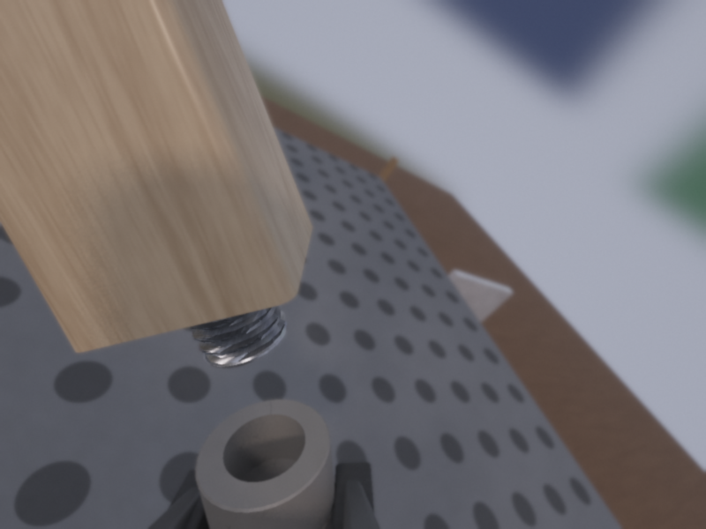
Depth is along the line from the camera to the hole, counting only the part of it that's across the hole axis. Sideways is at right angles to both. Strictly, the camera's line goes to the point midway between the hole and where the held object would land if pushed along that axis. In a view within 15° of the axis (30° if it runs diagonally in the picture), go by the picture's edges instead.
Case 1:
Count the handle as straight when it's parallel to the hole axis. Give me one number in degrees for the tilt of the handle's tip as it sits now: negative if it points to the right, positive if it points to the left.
-12°
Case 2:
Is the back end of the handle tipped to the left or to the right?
left
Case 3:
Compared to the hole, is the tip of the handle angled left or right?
Right.
